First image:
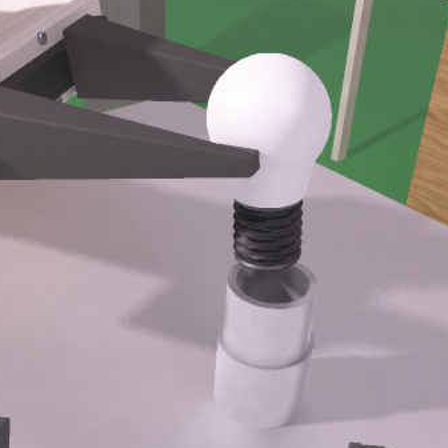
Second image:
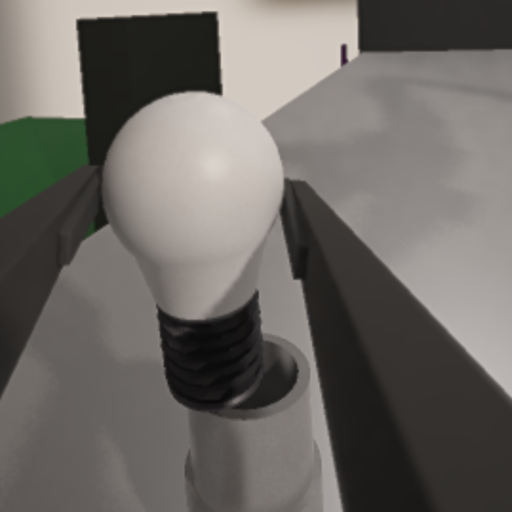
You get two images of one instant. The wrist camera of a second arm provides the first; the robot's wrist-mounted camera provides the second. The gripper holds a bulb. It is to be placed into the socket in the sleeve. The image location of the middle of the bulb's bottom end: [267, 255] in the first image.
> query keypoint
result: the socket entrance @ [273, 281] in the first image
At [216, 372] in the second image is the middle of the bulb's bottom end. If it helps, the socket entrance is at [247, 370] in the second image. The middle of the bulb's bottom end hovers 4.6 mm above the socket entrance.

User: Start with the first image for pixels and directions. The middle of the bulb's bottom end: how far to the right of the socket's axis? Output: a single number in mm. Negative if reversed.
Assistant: -3
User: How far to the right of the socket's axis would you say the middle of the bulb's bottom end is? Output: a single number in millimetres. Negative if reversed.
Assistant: -3
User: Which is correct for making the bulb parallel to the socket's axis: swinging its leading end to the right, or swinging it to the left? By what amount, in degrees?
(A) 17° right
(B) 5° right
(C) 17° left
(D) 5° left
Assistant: D
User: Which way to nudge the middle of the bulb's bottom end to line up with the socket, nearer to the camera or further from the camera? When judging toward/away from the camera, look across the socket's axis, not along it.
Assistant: nearer
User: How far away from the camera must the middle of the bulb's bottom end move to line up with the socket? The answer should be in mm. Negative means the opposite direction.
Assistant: -10
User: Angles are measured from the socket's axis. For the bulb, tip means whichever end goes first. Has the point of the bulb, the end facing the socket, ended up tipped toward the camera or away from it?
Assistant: Toward the camera
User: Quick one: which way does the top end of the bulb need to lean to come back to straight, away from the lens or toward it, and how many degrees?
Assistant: Toward the lens, 4°
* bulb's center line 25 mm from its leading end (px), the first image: [268, 195]
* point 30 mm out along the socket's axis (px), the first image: [281, 210]
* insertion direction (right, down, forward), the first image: [-0.08, 0.81, 0.58]
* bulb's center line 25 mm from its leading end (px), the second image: [206, 287]
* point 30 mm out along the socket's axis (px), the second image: [241, 266]
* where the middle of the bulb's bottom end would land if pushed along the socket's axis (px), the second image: [217, 389]
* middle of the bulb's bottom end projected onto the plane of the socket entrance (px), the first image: [266, 265]
